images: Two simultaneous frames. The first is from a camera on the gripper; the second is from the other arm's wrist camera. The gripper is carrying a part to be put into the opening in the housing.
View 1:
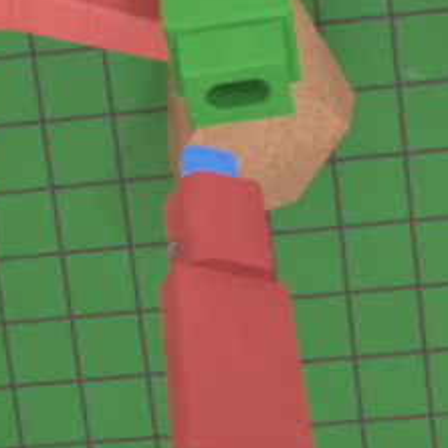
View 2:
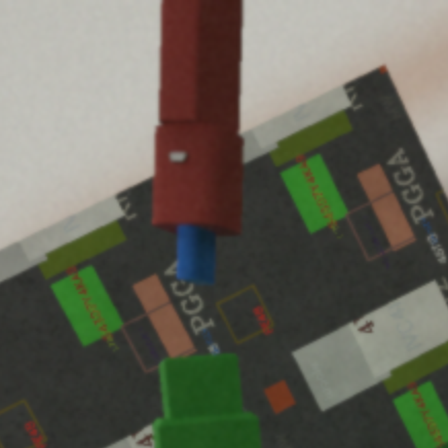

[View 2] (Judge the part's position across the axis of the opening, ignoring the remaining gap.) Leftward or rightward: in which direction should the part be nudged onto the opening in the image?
Leftward
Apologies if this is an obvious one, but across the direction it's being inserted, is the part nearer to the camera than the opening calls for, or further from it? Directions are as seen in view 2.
nearer
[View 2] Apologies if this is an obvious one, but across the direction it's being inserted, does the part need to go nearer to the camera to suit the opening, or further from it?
further
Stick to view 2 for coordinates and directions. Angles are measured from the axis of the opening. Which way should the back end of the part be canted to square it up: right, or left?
It should be canted left.
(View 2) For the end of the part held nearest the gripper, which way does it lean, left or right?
right
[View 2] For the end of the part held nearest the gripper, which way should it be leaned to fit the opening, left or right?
left
